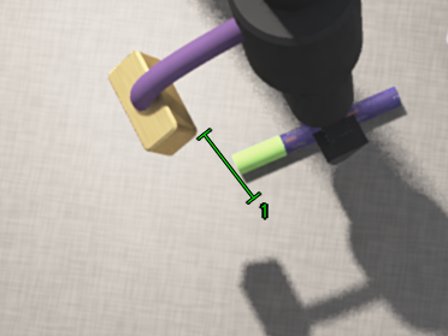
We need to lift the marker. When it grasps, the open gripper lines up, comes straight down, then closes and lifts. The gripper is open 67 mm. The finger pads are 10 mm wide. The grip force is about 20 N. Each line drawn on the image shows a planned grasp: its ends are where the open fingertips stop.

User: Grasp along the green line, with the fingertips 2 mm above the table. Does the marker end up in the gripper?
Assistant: No.
